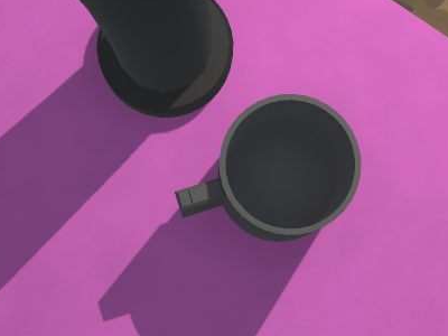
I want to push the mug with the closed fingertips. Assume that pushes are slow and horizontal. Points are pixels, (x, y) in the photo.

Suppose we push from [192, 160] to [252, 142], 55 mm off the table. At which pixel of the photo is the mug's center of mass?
[274, 176]

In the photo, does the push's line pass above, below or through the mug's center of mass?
Above it

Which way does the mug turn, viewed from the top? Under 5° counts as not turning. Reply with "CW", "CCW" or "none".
CW
